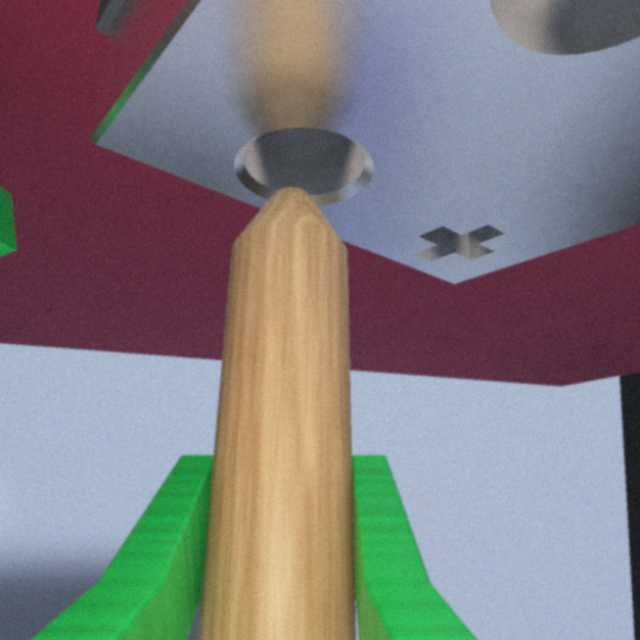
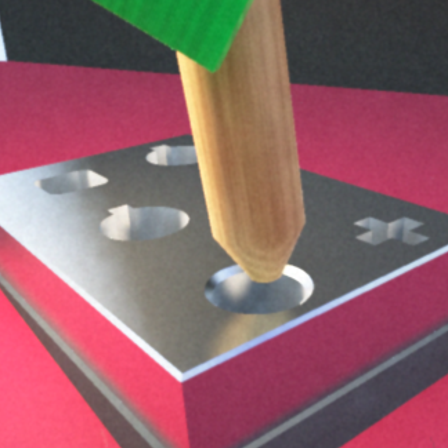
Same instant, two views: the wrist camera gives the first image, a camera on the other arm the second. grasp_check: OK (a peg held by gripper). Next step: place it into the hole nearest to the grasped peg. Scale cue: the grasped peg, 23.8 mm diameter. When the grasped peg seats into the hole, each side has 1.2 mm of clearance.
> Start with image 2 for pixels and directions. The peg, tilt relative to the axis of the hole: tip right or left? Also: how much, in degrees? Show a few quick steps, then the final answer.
Tip at (266, 275)
50 mm back along its center line: (236, 80)
If it were straight, that would be at (259, 79)
The difference has a component of 23.9 px left
At about 4.43 px/mm, that's 23.9 / 4.43 = 5.4 mm
Its back end leans asin(5.4 / 50) = 6° that way, so its tip points right
=> 6° right
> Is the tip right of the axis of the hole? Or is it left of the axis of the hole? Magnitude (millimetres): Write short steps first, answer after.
Tip at (266, 275), hole at (258, 286)
Gap along the axis ≈ 5.0 mm
Pushed straight in, it lands at (267, 291)
Its miss has a component of 8.3 px right
Scale that way ≈ 3.66 px/mm
Offset = 8.3 / 3.66 = 2.3 mm
=> 2.3 mm right
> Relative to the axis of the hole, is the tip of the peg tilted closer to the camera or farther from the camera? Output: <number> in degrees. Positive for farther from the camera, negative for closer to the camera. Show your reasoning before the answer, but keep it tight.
Tip at (266, 275)
50 mm back along its center line: (236, 80)
If it were straight, that would be at (259, 79)
The difference has a component of 0.8 px farther from the camera
At about 0.73 px/mm, that's 0.8 / 0.73 = 1.1 mm
Its back end leans asin(1.1 / 50) = 1° that way, so its tip points closer to the camera
=> -1
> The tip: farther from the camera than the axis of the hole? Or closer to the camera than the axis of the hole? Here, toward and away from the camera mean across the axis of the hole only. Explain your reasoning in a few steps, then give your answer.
Image 2: tip at (266, 275), hole at (258, 286)
Image 1: tip at (291, 198), hole at (304, 171)
Let g be the gap along the axis, d the offset away from image 2's camera, and s the offset to the right in image 2
s ≈ 2.3 mm
In image 2 it looks 2.8 mm out along the axis: 0.88 g + 0.48 d = 2.8
In image 1 it looks -2.6 mm across the axis (right is positive): 0.97 d + 0.23 s = -2.6
Solving: g = 4.9 mm, d = -3.2 mm
=> Closer
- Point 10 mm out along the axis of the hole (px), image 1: (303, 212)
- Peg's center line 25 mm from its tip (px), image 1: (288, 302)
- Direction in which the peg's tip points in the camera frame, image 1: [0.00, -0.90, 0.43]
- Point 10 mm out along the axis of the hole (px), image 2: (257, 253)
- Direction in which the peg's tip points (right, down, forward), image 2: [0.15, 0.88, 0.46]
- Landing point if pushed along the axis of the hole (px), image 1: (292, 179)
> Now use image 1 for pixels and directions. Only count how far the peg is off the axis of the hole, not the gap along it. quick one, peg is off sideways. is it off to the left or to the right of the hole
to the left
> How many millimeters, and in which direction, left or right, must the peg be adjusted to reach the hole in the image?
2.6 mm, right
